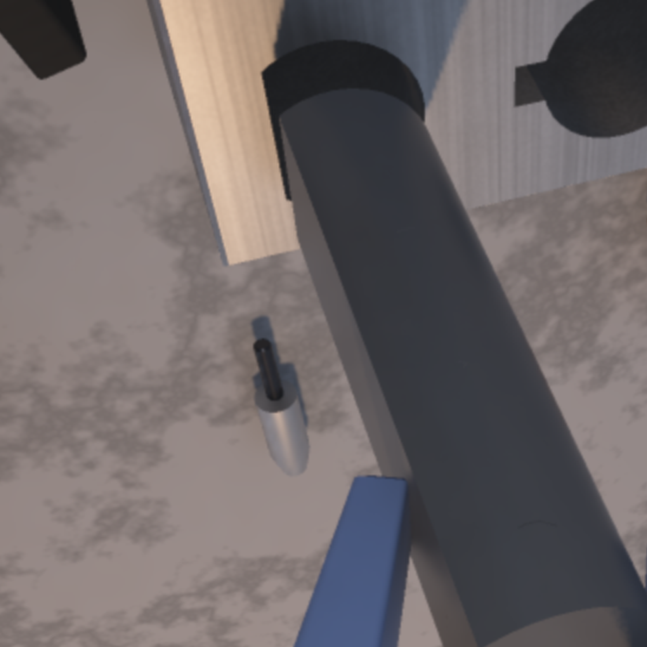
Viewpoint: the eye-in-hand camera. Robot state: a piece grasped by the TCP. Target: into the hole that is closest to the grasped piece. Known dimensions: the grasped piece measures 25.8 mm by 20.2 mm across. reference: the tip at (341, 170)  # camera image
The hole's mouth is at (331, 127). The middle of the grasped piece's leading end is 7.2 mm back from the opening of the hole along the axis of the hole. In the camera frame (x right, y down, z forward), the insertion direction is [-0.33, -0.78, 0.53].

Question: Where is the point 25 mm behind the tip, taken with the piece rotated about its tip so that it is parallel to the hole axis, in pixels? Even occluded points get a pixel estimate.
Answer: (392, 298)
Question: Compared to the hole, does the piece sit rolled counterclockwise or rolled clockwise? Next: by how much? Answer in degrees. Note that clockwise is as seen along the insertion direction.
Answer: clockwise, 2°
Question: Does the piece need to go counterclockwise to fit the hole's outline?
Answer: Yes
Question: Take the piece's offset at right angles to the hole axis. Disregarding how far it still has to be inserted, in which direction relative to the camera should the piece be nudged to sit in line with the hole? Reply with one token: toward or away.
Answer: toward
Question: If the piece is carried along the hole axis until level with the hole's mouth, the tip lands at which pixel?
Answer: (328, 136)
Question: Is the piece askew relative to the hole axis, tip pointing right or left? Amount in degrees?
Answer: 0°
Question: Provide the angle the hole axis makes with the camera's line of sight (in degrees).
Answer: 40°
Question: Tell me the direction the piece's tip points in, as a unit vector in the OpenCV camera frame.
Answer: [-0.34, -0.78, 0.53]
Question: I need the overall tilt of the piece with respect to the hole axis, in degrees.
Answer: 0°
